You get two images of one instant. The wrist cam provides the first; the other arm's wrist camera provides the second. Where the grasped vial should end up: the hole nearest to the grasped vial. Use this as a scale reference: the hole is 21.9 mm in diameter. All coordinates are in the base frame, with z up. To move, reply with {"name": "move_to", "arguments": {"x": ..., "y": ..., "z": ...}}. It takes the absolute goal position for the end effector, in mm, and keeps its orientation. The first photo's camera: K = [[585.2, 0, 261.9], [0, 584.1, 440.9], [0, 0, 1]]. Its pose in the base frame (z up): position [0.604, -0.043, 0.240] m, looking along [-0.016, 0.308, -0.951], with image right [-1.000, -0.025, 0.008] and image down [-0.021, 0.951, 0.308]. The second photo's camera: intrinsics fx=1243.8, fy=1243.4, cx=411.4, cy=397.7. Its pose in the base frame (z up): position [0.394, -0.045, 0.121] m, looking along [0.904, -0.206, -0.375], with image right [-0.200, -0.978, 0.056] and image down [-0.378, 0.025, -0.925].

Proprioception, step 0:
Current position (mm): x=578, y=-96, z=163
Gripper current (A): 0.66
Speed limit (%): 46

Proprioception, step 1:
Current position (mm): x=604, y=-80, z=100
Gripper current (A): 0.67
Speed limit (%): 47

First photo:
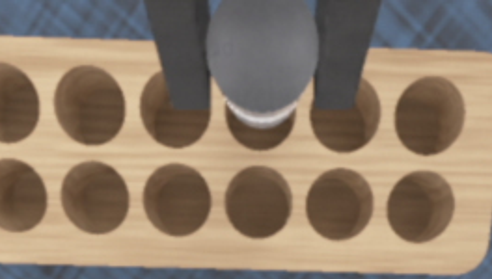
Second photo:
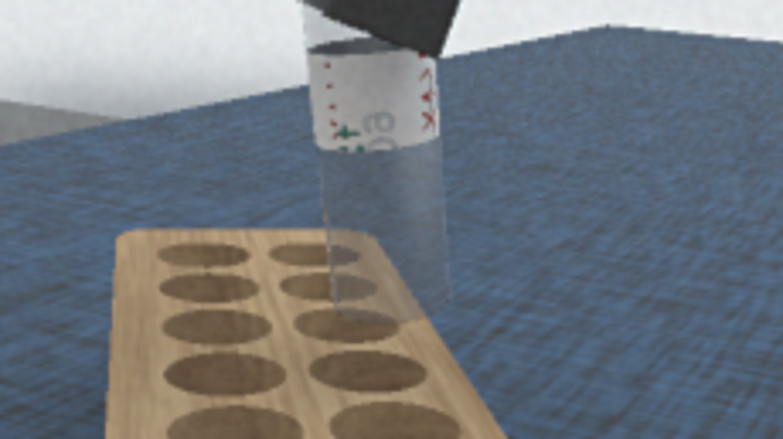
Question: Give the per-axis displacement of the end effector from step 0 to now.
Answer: x=26, y=16, z=-63
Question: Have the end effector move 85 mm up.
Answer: {"name": "move_to", "arguments": {"x": 604, "y": -80, "z": 185}}
